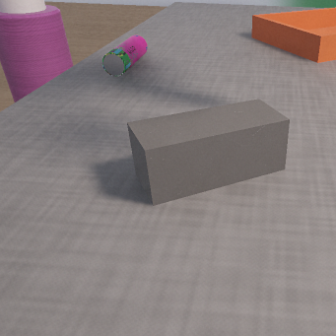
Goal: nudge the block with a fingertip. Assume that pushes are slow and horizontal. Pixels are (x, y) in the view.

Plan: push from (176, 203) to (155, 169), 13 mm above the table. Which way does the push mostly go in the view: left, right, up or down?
up

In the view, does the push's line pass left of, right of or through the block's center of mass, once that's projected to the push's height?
Left of it

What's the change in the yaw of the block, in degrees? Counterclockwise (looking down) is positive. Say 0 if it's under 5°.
-19
